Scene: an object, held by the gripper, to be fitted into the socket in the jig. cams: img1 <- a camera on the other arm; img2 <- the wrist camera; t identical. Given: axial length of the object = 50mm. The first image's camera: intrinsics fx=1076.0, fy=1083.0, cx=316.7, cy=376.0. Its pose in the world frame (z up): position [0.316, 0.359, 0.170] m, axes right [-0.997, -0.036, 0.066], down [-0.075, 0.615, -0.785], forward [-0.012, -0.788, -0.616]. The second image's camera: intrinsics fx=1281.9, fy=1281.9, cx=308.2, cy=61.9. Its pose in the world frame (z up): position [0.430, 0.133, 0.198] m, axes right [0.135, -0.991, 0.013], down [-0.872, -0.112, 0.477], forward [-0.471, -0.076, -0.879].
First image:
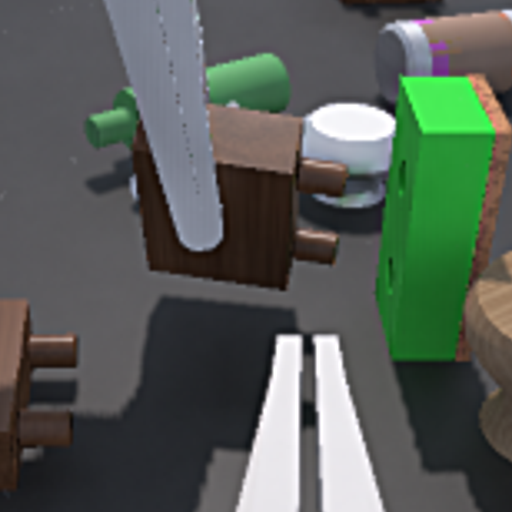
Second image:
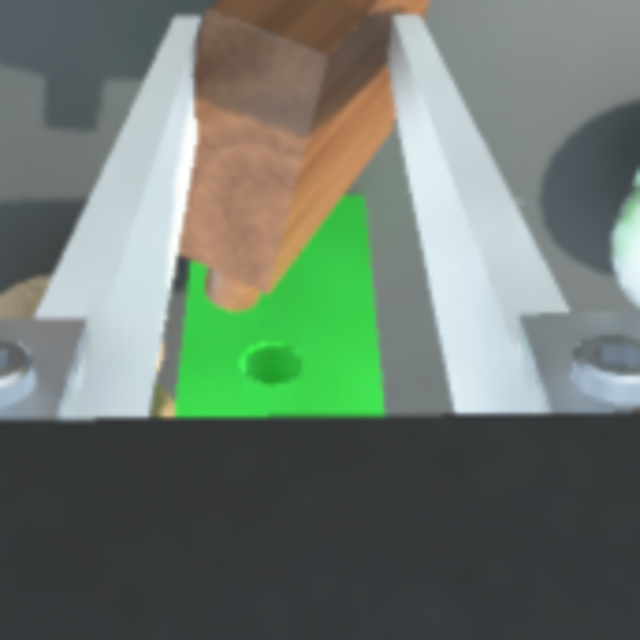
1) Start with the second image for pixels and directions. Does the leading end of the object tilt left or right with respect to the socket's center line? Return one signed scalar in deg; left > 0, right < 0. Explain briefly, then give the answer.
Leading end at (271, 243)
30 mm back along its center line: (310, 84)
If it were straight, that would be at (267, 76)
The difference has a component of 42.7 px right
At about 6.88 px/mm, that's 42.7 / 6.88 = 6.2 mm
Its tail end leans asin(6.2 / 30) = 12° that way, so its leading end points left
Answer: +12

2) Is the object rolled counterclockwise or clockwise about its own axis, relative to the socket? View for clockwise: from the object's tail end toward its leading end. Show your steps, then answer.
Across its leading end, its midline runs from (248, 233) to (294, 253)
Matched to the socket, that would run from (245, 239) to (296, 247)
So it's rolled about 24° clockwise
Answer: Clockwise

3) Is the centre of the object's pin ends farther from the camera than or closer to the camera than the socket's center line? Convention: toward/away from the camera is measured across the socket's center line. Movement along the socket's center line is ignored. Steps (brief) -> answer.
The second image: leading end at (271, 243), socket at (272, 303)
The first image: leading end at (341, 217), socket at (395, 228)
Let g be the gap along the axis, d the offset away from the second image's camera, and s the offset to the right in the second image
s ≈ -0.1 mm
In the second image it looks 9.2 mm out along the axis: 0.78 g + 0.63 d = 9.2
In the first image it looks -2.7 mm across the axis (down is positive): 0.87 d - 0.49 s = -2.7
Solving: g = 14.3 mm, d = -3.2 mm
Answer: Closer

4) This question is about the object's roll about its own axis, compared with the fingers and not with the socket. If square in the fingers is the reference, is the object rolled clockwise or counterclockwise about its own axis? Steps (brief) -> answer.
Across its leading end, its midline runs from (248, 233) to (294, 253)
Square in the fingers, that would run from (245, 239) to (296, 247)
So it's rolled about 24° clockwise
Answer: Clockwise
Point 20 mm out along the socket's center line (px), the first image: (318, 228)
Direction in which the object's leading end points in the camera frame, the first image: [0.99, 0.15, -0.02]
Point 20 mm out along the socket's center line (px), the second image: (270, 202)
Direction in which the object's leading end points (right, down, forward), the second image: [-0.21, 0.84, 0.50]
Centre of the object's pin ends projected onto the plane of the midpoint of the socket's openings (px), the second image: (272, 315)
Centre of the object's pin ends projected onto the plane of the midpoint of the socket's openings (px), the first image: (397, 217)

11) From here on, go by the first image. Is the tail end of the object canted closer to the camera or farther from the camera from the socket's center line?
Farther

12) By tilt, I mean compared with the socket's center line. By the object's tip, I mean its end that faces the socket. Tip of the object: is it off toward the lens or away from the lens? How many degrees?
Toward the lens, 9°
